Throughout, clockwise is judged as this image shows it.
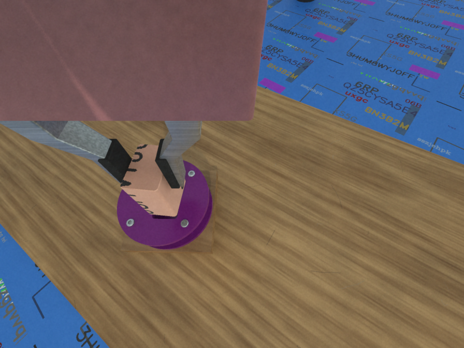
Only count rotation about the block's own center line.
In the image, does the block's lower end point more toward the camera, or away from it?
Away
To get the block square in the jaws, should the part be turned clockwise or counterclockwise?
Counterclockwise
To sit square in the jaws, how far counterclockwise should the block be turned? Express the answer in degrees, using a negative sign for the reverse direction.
5.9
